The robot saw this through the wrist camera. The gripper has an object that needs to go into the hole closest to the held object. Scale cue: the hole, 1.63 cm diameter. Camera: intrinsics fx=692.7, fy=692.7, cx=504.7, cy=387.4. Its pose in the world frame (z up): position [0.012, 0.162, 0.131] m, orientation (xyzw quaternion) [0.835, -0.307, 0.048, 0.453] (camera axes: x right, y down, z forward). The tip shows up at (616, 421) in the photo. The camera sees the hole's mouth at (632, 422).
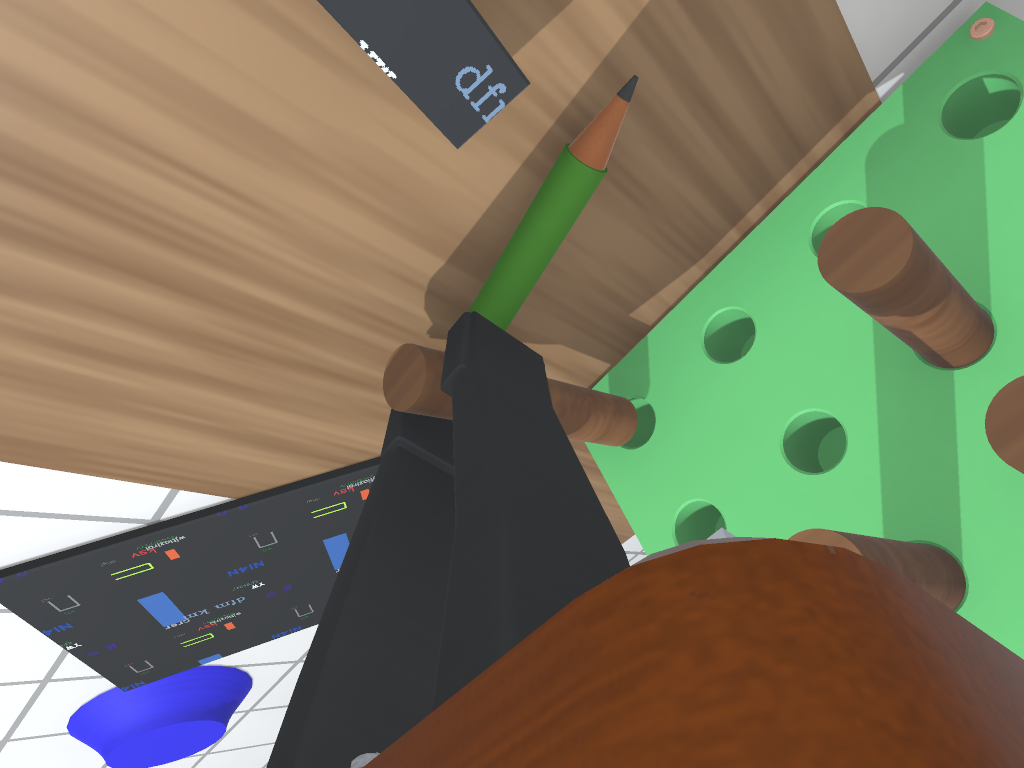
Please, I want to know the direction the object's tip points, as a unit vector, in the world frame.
[0.33, -0.94, -0.05]
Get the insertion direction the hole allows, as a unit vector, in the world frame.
[0.32, -0.95, 0.00]
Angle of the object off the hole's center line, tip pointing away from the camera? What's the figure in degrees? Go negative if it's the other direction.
2
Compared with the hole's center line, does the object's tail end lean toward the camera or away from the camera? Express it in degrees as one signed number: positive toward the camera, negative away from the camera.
2
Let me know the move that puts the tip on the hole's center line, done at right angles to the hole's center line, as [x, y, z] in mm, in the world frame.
[0.9, 0.3, -0.6]
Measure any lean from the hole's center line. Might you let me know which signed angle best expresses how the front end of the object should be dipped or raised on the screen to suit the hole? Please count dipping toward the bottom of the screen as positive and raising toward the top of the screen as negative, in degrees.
+2°
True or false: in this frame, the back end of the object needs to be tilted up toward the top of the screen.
True
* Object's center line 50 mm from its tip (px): (506, 398)
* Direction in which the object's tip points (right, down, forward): [0.69, 0.15, 0.70]
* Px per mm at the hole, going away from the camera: 2.5
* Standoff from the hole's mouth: 8.1 mm
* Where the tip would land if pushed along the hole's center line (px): (631, 425)
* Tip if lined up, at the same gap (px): (617, 418)
